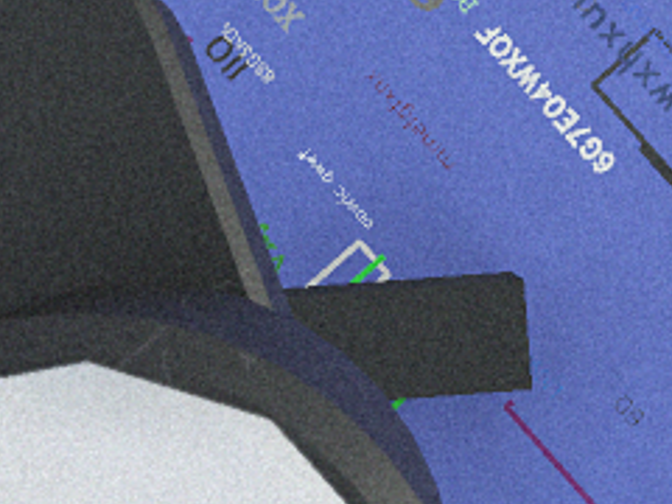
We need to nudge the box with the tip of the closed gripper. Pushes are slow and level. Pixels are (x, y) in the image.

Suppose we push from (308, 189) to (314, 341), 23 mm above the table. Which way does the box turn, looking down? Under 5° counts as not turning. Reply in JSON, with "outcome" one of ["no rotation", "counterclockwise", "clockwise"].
{"outcome": "counterclockwise"}
